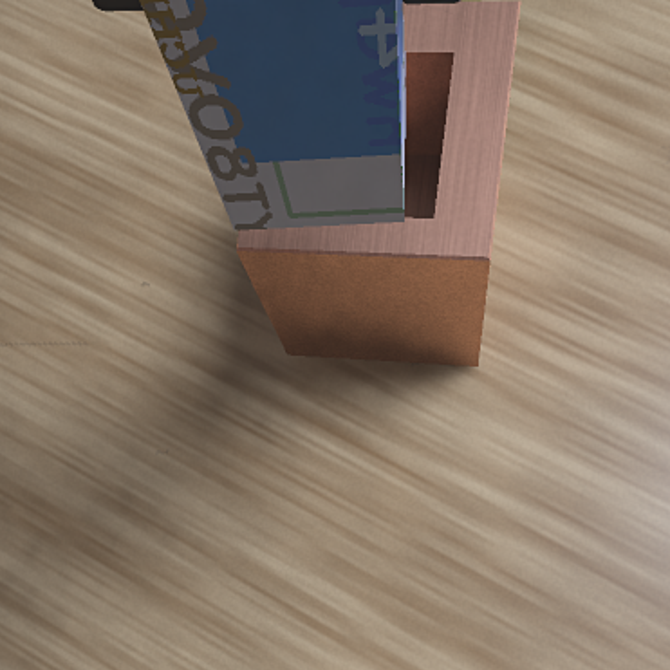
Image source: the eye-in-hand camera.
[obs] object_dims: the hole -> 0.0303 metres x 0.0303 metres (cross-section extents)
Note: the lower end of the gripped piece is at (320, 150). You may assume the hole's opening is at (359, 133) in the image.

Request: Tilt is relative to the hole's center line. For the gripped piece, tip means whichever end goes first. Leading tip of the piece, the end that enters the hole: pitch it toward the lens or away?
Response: Away
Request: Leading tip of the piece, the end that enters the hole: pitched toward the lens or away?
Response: Toward the lens
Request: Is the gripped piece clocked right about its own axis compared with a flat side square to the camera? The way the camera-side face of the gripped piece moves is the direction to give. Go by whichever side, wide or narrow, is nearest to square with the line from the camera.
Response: no
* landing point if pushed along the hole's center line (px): (345, 256)
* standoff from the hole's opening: 19 mm
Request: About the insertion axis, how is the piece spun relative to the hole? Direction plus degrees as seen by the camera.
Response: CCW 6.7°
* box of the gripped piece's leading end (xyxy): [238, 70, 402, 230]
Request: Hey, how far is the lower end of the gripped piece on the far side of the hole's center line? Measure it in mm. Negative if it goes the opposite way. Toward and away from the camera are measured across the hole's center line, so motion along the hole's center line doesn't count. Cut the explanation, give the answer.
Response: -22
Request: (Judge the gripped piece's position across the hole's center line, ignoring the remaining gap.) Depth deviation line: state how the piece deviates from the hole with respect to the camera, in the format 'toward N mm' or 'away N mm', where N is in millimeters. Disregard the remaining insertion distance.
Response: toward 22 mm
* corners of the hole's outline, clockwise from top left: (288, 52), (454, 51), (434, 218), (267, 213)
